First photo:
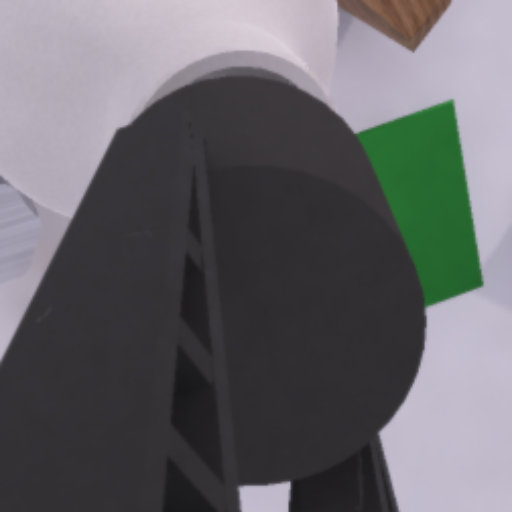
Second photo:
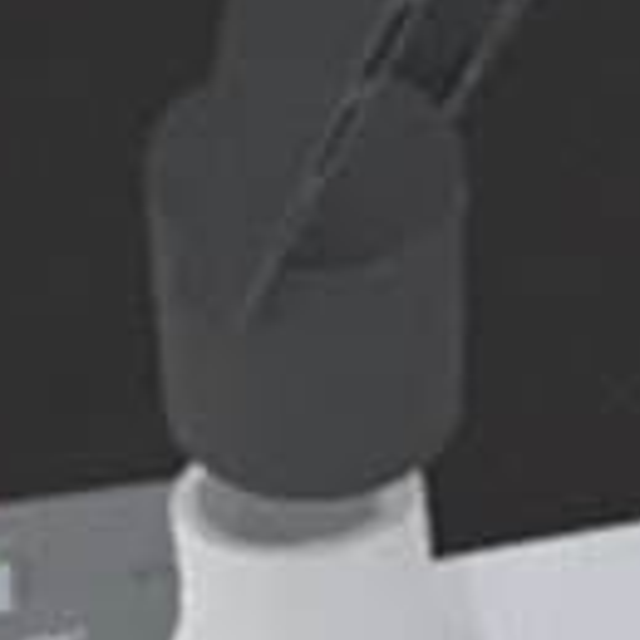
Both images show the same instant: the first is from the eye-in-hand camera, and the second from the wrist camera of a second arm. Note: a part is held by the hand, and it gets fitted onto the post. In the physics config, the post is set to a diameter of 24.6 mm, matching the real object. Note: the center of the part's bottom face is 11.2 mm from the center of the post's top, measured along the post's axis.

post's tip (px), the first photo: x=234, y=157
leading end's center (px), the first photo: x=238, y=214
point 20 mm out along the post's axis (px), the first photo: x=293, y=234
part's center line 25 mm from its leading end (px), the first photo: x=249, y=311
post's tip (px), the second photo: x=296, y=488
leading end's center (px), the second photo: x=314, y=396
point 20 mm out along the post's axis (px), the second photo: x=274, y=312
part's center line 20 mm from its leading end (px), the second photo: x=308, y=243
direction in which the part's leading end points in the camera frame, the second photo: [-0.05, 0.67, 0.74]
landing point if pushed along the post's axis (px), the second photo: x=325, y=493
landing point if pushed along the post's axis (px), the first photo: x=209, y=172
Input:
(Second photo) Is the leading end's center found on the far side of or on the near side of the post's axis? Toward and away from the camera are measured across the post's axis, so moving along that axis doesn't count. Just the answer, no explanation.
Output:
near side
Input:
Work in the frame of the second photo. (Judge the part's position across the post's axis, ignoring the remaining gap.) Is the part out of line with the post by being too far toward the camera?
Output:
Yes
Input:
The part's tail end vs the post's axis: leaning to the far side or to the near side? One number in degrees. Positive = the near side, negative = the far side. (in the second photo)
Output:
15
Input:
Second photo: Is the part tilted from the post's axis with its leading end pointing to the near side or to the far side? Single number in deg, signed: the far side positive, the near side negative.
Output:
15
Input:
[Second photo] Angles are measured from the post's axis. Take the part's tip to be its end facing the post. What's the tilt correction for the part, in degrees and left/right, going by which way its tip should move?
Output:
3° right
